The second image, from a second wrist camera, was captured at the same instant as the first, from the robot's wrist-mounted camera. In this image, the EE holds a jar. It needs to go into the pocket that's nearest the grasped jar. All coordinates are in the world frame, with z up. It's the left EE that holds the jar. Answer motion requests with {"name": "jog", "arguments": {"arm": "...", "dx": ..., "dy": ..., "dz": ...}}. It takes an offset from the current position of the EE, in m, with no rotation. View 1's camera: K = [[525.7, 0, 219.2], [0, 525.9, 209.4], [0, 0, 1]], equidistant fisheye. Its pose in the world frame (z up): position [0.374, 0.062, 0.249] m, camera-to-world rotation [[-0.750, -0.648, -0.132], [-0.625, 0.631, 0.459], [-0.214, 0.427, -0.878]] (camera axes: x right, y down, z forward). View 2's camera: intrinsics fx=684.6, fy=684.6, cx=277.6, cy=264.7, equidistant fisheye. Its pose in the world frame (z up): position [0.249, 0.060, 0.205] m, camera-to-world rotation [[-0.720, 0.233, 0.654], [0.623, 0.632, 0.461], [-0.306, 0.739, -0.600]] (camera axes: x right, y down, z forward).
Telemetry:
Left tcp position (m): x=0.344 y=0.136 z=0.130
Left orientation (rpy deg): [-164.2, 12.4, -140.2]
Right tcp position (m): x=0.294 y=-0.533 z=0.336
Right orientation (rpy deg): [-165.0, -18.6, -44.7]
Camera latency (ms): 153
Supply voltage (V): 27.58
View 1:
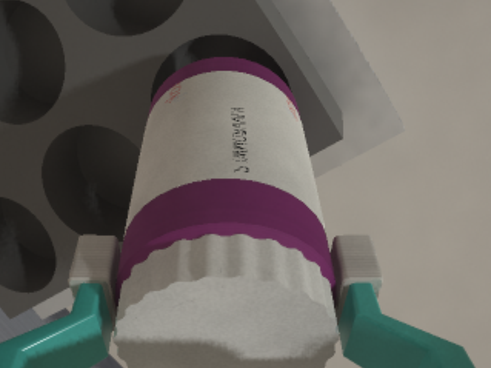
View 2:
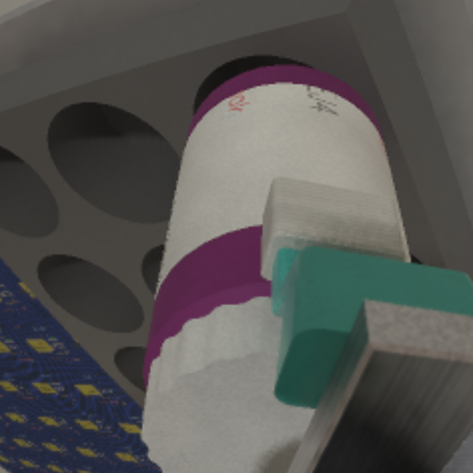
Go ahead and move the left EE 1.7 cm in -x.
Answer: {"name": "jog", "arguments": {"arm": "left", "dx": -0.017, "dy": 0.000, "dz": 0.000}}
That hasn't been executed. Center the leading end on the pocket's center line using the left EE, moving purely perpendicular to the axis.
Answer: {"name": "jog", "arguments": {"arm": "left", "dx": 0.005, "dy": 0.000, "dz": 0.000}}
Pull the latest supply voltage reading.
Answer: 27.58 V
